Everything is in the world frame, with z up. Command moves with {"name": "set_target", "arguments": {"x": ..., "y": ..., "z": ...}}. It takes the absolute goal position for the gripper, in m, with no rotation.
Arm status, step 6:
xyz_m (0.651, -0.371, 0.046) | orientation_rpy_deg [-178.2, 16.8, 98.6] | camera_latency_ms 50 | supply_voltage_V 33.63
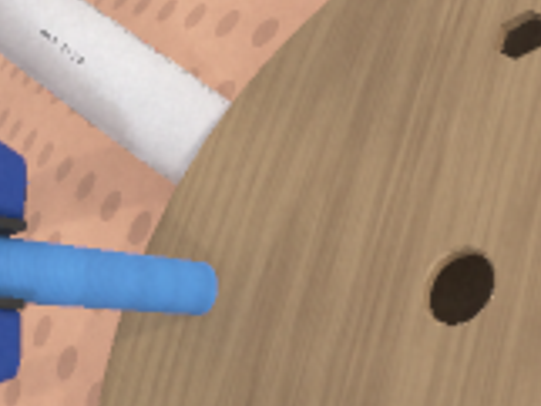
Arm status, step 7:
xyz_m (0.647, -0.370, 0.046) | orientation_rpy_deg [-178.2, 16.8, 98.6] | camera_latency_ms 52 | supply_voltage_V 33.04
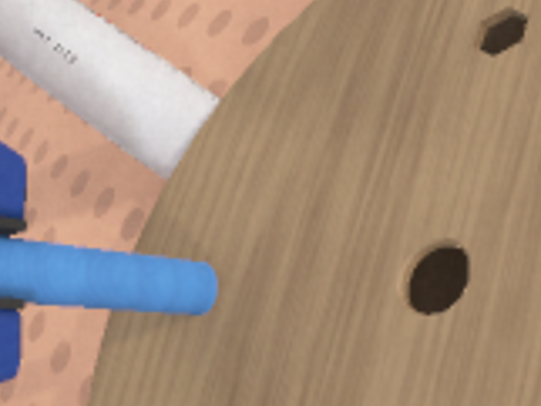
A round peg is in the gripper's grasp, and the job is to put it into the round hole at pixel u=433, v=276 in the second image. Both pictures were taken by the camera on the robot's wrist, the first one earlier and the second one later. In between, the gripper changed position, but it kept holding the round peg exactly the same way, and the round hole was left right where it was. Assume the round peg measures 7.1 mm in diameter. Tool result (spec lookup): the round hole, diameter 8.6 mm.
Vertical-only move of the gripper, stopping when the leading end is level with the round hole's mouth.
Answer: {"name": "set_target", "arguments": {"x": 0.647, "y": -0.370, "z": 0.045}}
